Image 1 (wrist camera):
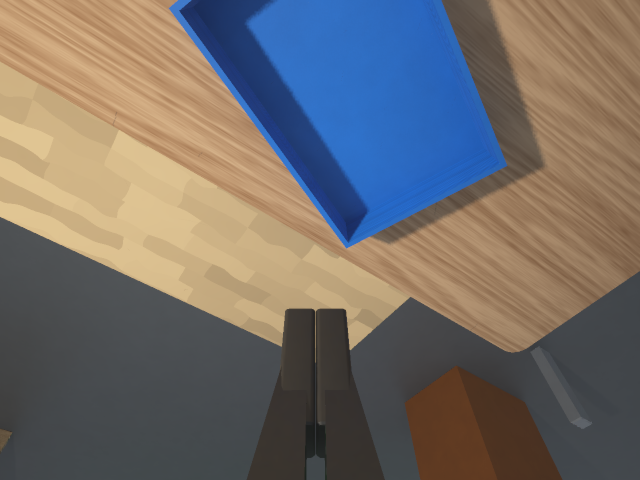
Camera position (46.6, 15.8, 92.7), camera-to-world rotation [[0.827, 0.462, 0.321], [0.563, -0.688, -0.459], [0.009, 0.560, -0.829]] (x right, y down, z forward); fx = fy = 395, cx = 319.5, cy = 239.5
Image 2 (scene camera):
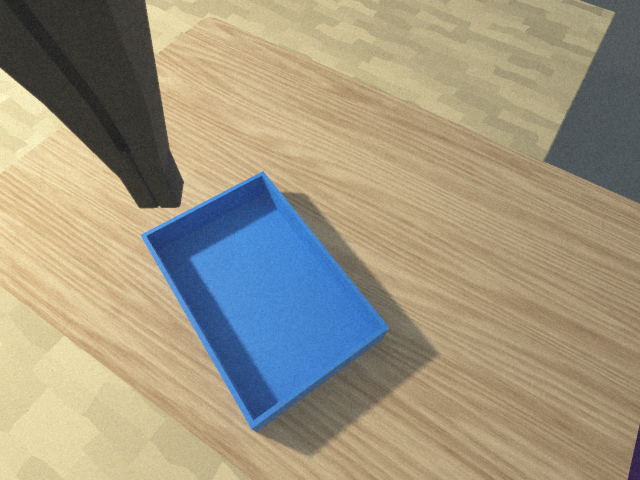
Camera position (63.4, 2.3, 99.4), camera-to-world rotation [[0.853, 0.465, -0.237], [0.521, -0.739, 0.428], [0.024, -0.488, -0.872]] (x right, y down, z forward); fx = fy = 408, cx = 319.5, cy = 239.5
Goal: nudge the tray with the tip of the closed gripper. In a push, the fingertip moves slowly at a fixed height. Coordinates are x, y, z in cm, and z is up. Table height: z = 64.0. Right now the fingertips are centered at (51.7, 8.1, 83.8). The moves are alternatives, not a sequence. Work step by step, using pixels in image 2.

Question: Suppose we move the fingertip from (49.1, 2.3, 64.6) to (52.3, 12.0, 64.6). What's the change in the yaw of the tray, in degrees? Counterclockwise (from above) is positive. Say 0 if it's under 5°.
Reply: Center of mass: (261, 289)
Path: (162, 365) to (262, 291)
Looking along the push, its line passes 0.1 cm right of the center of mass.
That leaves almost no lever to turn it.
Answer: 0

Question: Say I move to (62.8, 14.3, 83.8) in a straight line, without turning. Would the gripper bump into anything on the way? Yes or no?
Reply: Path of the gripper's tip: (161, 194) to (437, 206)
Height above the table: 19.8 cm to 19.8 cm
Nothing is in the way.
Answer: No
